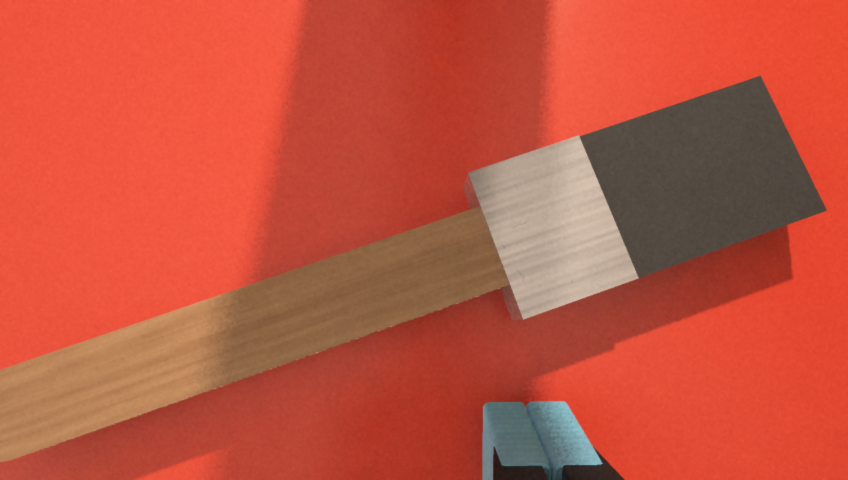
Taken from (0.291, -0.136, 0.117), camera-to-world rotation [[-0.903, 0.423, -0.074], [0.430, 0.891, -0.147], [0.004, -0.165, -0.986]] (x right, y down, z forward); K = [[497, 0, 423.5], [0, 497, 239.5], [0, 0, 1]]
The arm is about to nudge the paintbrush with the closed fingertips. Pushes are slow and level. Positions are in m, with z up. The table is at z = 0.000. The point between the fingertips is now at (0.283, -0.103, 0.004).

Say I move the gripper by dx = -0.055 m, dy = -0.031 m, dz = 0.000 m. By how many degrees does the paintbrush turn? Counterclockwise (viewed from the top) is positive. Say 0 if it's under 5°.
12

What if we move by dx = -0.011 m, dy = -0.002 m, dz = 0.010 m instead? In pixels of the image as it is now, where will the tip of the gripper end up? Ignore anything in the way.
(578, 421)
